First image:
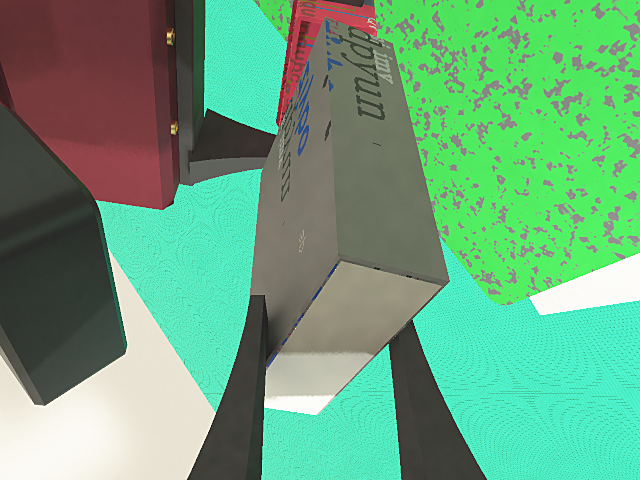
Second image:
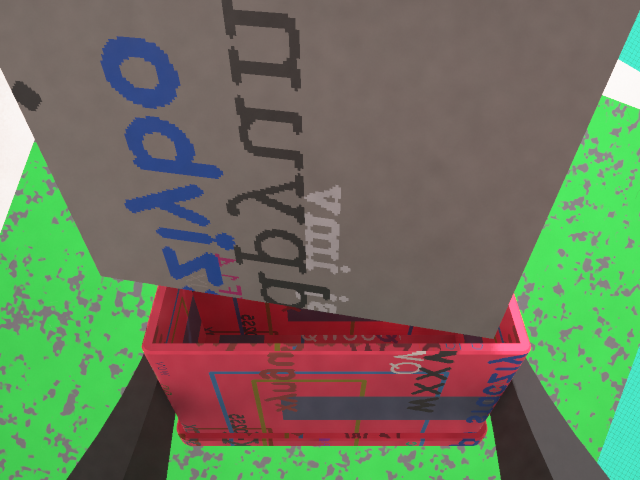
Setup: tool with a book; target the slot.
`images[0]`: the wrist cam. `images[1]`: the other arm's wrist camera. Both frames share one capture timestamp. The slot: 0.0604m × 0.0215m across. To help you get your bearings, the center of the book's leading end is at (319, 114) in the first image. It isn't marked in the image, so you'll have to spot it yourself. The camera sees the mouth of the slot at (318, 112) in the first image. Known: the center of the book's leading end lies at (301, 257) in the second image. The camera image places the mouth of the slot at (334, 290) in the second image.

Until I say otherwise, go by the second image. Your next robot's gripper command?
Tilt the book's tail end 3° toward the viewer, pivoting on its leading end. Twist it 11° anticlockwise, as seen from its tail end. Move the book 5.7 mm to the right. Then push it straight in.
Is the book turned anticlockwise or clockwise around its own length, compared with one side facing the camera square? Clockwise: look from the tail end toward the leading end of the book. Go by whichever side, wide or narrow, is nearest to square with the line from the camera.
clockwise
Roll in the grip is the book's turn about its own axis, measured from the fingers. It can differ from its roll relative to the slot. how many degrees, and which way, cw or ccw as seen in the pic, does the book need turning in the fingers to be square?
22° ccw
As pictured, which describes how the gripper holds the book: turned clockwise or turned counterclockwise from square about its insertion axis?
It's held turned clockwise from square.
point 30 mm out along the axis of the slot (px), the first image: (314, 169)
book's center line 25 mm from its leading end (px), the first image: (321, 164)
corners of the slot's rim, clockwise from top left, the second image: (177, 245), (489, 245), (520, 343), (151, 343)
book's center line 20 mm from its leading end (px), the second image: (297, 156)
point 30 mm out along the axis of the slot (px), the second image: (340, 155)
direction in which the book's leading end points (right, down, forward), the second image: [0.00, 0.70, 0.71]
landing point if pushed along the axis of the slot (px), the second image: (302, 291)
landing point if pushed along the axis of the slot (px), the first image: (320, 98)
